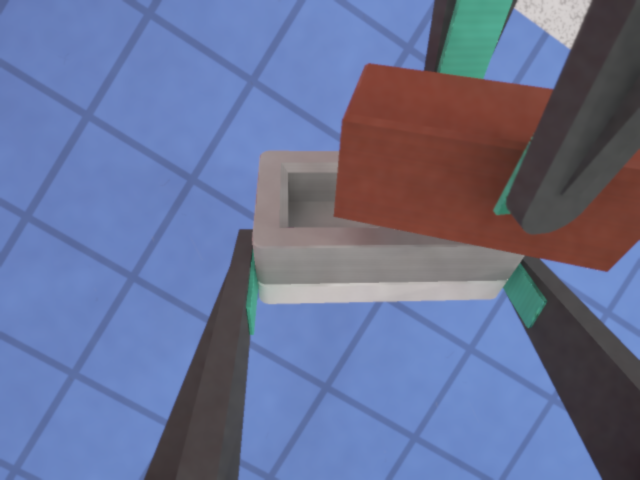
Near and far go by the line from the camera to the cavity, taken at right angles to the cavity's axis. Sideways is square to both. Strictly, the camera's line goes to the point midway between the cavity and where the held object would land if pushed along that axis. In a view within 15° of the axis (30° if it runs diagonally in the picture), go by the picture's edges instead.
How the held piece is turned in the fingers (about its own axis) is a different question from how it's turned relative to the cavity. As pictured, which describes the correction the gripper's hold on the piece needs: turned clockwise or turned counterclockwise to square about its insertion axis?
It needs to be turned counterclockwise.
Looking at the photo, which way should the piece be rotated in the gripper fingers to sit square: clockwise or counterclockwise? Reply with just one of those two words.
counterclockwise
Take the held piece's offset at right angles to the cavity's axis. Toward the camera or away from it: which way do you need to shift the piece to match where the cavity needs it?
Away
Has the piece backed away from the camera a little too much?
No
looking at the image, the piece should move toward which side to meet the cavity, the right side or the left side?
the left side
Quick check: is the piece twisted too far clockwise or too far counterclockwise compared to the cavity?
clockwise
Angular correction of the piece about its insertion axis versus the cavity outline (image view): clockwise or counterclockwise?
counterclockwise
